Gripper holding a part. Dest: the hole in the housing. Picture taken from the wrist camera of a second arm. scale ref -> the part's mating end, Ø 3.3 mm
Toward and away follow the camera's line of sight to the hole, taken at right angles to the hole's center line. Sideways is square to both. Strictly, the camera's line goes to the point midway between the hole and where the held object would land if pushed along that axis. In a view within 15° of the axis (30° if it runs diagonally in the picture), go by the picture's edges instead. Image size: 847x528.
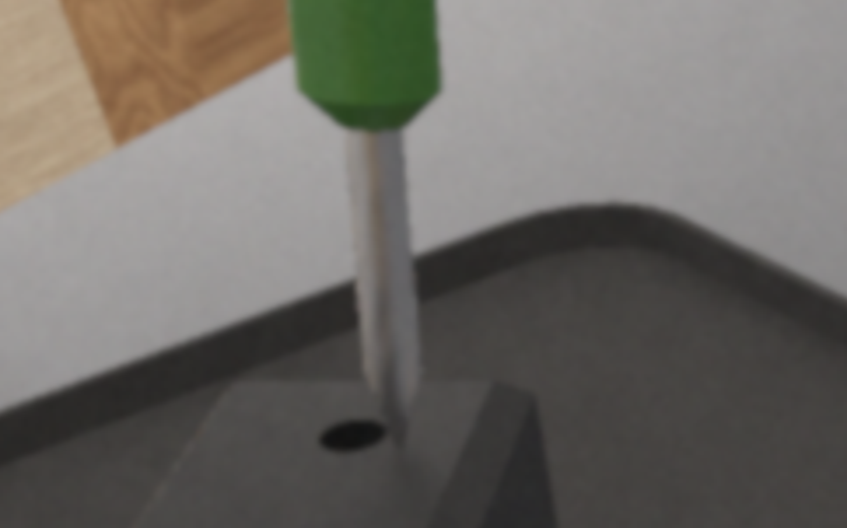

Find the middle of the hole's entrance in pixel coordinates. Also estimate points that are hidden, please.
(353, 435)

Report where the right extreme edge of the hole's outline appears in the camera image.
(387, 429)

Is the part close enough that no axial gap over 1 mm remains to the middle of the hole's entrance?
Yes

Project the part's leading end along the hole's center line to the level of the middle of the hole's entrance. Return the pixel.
(399, 449)

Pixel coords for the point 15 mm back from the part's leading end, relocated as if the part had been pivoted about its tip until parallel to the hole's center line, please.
(350, 221)

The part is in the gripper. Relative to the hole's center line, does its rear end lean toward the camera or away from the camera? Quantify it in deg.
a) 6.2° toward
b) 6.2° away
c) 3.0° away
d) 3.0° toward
b

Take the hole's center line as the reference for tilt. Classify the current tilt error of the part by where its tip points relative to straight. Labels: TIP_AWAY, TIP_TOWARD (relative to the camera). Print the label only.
TIP_TOWARD

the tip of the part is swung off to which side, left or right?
left

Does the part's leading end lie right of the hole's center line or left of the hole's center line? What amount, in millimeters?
3 mm right

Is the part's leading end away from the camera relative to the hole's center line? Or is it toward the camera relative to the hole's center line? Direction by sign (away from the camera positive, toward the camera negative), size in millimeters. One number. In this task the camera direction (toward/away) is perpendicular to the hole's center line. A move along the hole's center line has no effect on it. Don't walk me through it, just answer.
-3
